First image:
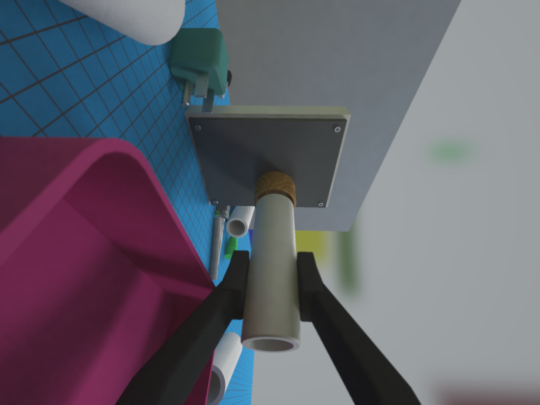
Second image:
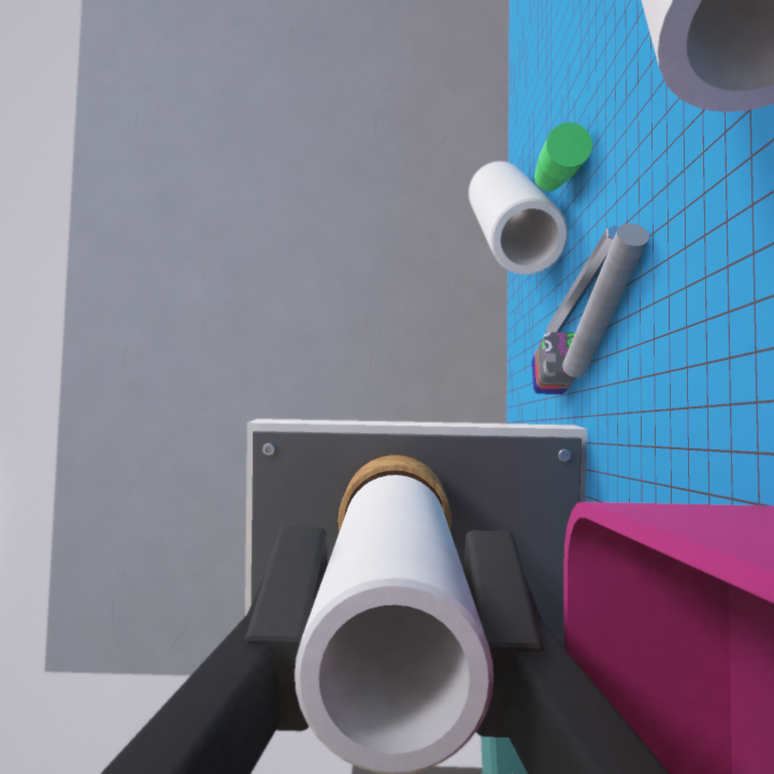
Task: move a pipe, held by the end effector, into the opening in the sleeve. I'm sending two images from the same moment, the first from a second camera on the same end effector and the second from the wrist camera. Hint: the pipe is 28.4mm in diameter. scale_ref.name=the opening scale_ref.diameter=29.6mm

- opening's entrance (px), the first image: (274, 204)
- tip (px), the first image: (274, 207)
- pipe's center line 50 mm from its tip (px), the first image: (272, 266)
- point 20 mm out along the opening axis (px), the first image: (274, 223)
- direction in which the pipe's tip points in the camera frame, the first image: [0.04, -0.69, 0.72]
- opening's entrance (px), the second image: (394, 520)
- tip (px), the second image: (395, 525)
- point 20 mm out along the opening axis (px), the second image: (394, 539)
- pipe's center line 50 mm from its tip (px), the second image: (394, 584)
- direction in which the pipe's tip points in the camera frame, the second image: [0.01, -0.02, 1.00]
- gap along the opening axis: 4 mm
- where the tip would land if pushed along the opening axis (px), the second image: (395, 521)
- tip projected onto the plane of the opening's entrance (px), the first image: (274, 203)
